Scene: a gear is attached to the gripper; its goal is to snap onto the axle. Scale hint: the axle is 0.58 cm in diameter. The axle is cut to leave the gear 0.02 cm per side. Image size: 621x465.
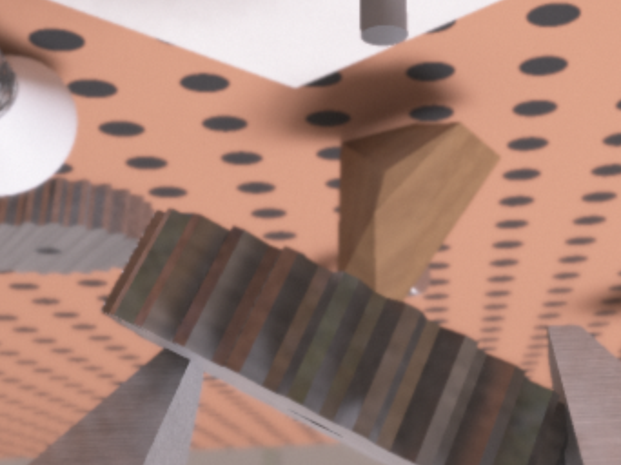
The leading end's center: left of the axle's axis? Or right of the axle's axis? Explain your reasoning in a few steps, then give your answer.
Leading end at x=360, y=319, axle at x=384, y=35
Gap along the axis ≈ 32.3 mm
Pushed straight on, it lands at x=355, y=37
Its miss has a component of 28.9 px left
Scale that way ≈ 8.33 px/mm
Offset = 28.9 / 8.33 = 3.5 mm
So: Left
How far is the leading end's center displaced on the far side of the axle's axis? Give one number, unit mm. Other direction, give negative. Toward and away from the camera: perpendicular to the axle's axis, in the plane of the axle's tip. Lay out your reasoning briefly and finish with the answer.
Leading end at x=360, y=319, axle at x=384, y=35
Gap along the axis ≈ 32.3 mm
Pushed straight on, it lands at x=355, y=37
Its miss has a component of 1.1 px away from the camera
Scale that way ≈ 3.62 px/mm
Offset = 1.1 / 3.62 = 0.3 mm
So: 0.3
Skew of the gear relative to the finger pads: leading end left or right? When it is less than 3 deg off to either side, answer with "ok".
Right
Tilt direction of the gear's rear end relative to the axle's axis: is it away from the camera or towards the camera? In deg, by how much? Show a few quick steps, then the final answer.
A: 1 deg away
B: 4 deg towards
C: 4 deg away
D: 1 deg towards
If it were straight, the gear would be seen about 79° from end-on
It's seen about 83° from end-on
Its rear end leans 83 - 79 = 4° away from the camera, so its leading end points towards the camera
So: C
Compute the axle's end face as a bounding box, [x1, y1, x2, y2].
[360, 25, 408, 46]
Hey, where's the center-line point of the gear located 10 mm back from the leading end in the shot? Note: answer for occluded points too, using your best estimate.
x=317, y=416
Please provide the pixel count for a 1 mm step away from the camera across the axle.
3.6
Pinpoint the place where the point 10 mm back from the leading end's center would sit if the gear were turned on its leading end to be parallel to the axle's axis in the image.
x=362, y=425
